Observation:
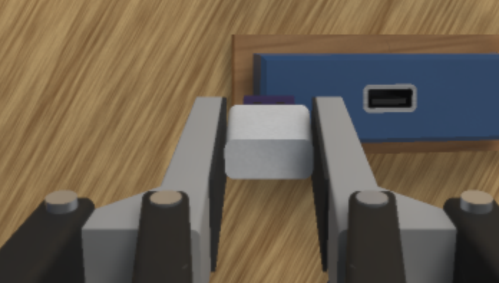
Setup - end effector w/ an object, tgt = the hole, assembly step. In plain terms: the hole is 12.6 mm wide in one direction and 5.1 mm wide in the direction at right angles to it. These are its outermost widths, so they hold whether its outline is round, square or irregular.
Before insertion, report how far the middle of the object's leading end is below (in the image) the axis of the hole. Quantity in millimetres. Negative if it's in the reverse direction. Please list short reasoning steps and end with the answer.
Tip at [269, 104], hole at [390, 98]
Gap along the axis ≈ 20.1 mm
Pushed straight in, it lands at [256, 96]
Its miss has a component of 3.8 px up in the image
Scale that way ≈ 3.76 px/mm
Offset = 3.8 / 3.76 = 1.0 mm
=> -1.0
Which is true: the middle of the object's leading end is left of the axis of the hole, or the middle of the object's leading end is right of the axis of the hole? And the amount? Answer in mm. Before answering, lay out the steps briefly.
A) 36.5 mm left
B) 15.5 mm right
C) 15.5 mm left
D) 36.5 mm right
Tip at [269, 104], hole at [390, 98]
Gap along the axis ≈ 20.1 mm
Pushed straight in, it lands at [256, 96]
Its miss has a component of 133.8 px left
Scale that way ≈ 3.67 px/mm
Offset = 133.8 / 3.67 = 36.5 mm
=> A
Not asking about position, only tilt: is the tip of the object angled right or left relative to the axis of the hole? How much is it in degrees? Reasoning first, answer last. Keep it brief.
Tip at [269, 104]
30 mm back along its center line: [269, 154]
If it were straight, that would be at [293, 118]
The difference has a component of 23.6 px left
At about 4.91 px/mm, that's 23.6 / 4.91 = 4.8 mm
Its rear end leans asin(4.8 / 30) = 9° that way, so its tip points right
=> Right, 9 degrees
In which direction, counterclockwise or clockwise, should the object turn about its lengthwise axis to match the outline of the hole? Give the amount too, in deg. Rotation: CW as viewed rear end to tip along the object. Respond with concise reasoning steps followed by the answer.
Across its tip, its midline runs from [243, 104] to [294, 104]
Matched to the hole, that would run from [243, 103] to [294, 104]
So it's rolled about 1° counterclockwise
=> Clockwise, 1 degree
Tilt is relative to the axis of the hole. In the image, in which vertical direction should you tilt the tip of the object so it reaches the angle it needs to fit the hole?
Down
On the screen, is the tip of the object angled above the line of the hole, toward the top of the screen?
Yes
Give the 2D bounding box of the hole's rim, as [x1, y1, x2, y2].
[367, 88, 412, 108]
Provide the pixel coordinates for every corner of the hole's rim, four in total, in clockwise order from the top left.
[367, 89], [412, 88], [412, 107], [367, 108]
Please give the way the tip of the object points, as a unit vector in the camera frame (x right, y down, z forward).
[0.00, -0.29, 0.96]
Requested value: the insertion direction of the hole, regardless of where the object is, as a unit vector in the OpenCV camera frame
[-0.17, -0.05, 0.99]
